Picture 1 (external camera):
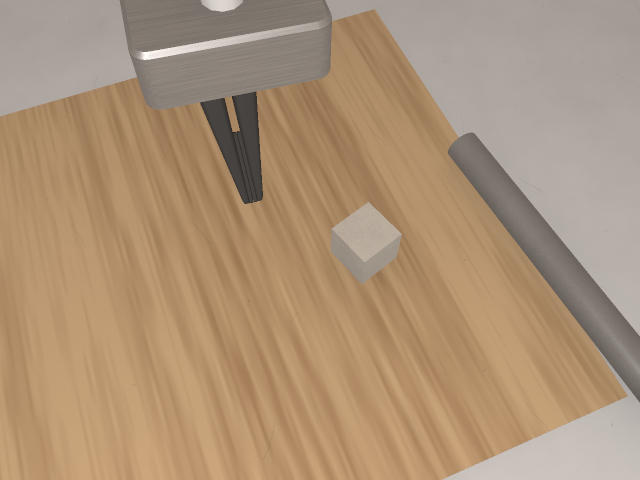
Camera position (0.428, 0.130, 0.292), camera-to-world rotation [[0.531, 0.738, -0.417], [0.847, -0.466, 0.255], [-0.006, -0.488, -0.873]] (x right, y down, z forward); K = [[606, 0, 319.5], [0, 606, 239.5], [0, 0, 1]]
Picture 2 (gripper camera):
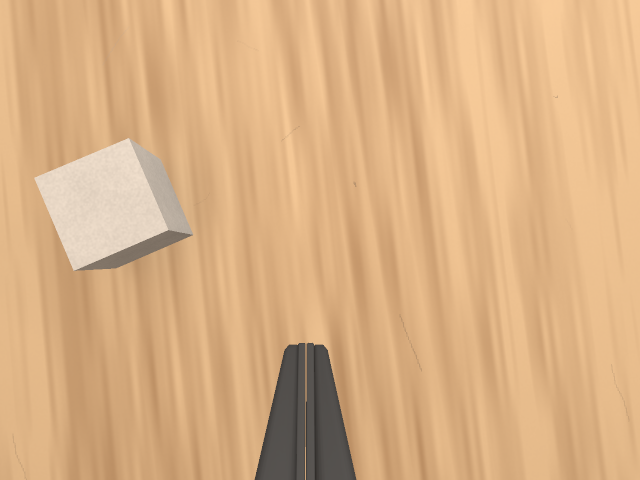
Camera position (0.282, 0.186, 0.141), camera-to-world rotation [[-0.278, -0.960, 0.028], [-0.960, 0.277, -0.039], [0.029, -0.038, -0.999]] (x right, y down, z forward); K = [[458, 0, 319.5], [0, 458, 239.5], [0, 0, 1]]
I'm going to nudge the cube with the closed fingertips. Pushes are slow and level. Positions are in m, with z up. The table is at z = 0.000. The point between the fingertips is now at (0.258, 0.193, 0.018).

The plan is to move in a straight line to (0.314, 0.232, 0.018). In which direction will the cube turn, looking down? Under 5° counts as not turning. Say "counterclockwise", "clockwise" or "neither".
counterclockwise
